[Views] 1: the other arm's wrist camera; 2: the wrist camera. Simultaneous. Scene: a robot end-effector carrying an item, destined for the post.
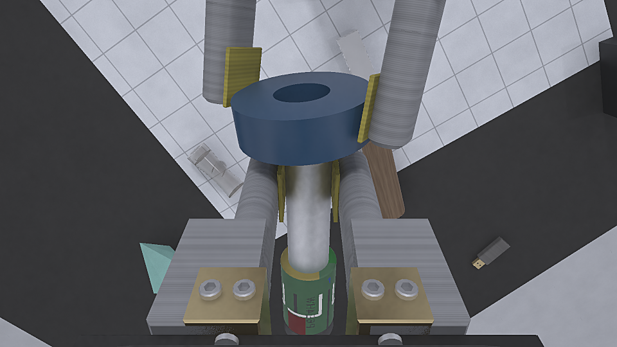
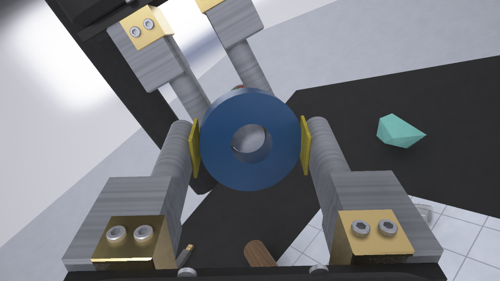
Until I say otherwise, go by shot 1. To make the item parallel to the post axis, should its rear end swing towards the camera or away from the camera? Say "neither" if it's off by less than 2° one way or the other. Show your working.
Leading end at (305, 133)
10 mm back along its center line: (303, 109)
If it were straight, that would be at (305, 109)
The difference has a component of 0.5 px away from the camera
At about 1.06 px/mm, that's 0.5 / 1.06 = 0.5 mm
Its rear end leans asin(0.5 / 10) = 3° that way, so its leading end points towards the camera
Answer: towards
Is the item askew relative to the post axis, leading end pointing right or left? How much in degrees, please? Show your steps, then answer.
Leading end at (305, 133)
10 mm back along its center line: (303, 109)
If it were straight, that would be at (305, 109)
The difference has a component of 2.3 px left
At about 2.61 px/mm, that's 2.3 / 2.61 = 0.9 mm
Its rear end leans asin(0.9 / 10) = 5° that way, so its leading end points right
Answer: right, 5°
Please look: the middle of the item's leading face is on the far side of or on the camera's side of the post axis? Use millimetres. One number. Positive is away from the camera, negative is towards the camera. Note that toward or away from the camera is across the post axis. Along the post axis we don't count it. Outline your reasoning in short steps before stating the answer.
Shot 1: leading end at (305, 133), post at (308, 142)
Shot 2: leading end at (247, 134), post at (247, 136)
Let g be the gap along the axis, d the offset away from shot 1's camera, and s the offset to the right in shot 1
s ≈ -1.2 mm
In shot 1 it looks 3.7 mm out along the axis: 0.88 g + 0.47 d = 3.7
In shot 2 it looks -1.1 mm out along the axis: 0.3 g + 0.89 d + 0.35 s = -1.1
Solving: g = 5.6 mm, d = -2.7 mm
Answer: -2.7
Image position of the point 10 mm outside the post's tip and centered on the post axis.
(308, 120)
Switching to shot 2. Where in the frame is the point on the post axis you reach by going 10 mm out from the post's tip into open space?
(248, 142)
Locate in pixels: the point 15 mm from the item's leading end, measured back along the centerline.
(251, 143)
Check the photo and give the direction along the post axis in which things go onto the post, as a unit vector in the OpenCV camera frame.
[-0.04, -0.31, 0.95]
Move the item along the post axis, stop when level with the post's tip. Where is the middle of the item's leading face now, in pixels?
(247, 132)
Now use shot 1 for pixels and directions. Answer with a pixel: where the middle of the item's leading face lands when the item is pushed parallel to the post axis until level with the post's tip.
(305, 145)
